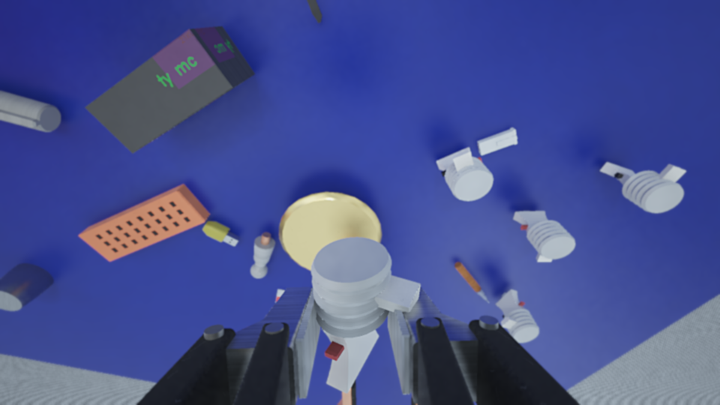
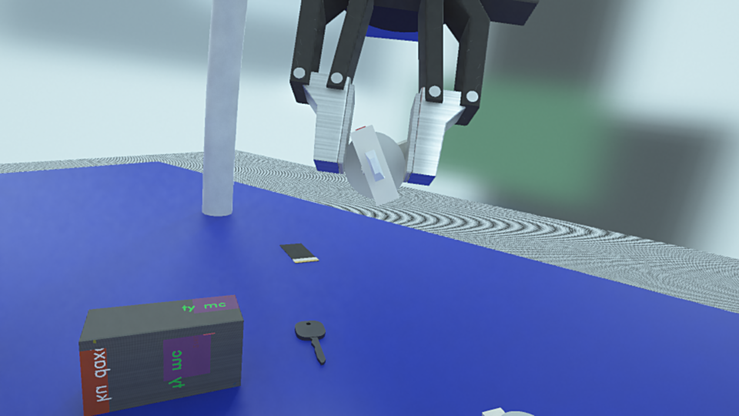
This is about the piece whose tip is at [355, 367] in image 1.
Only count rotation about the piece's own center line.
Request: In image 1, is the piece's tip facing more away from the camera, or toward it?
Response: Away
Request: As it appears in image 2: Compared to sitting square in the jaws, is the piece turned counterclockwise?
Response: Yes
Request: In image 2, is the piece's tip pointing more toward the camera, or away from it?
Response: Toward
